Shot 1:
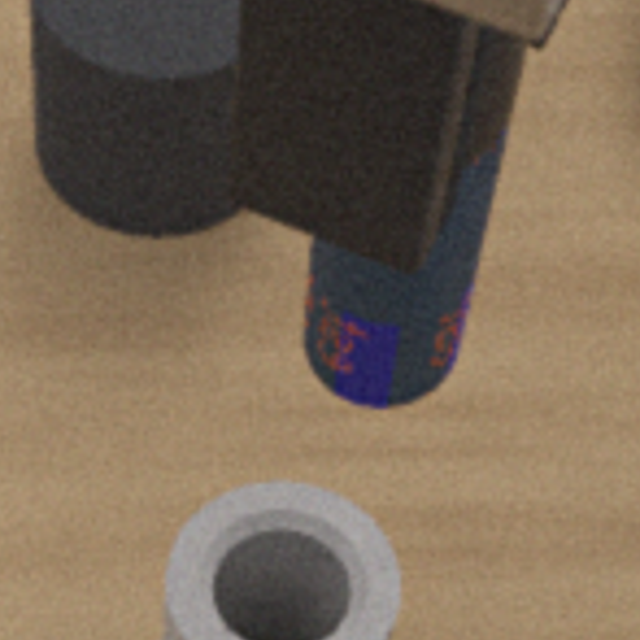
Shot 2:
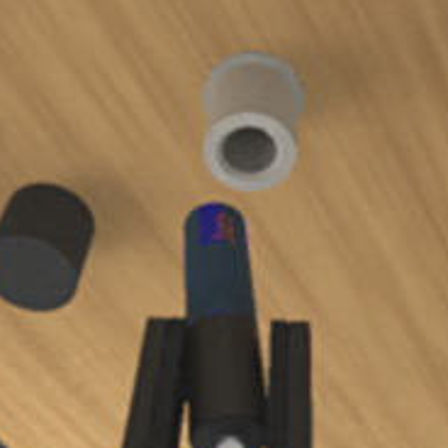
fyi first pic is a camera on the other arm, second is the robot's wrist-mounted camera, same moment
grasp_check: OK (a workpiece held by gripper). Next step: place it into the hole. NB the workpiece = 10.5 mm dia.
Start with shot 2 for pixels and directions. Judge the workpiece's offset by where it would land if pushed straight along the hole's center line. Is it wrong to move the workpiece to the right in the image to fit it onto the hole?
No
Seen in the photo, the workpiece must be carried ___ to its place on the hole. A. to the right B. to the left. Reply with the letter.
A
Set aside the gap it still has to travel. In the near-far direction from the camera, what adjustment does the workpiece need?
Move it farther from the camera.
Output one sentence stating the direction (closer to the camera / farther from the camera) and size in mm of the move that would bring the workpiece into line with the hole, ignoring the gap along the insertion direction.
Move it 2.0 mm farther from the camera.
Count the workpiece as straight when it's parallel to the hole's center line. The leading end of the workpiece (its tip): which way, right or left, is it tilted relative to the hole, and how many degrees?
Left, 7°
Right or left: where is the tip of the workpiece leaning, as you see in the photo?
left
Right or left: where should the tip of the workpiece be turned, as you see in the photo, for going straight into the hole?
right
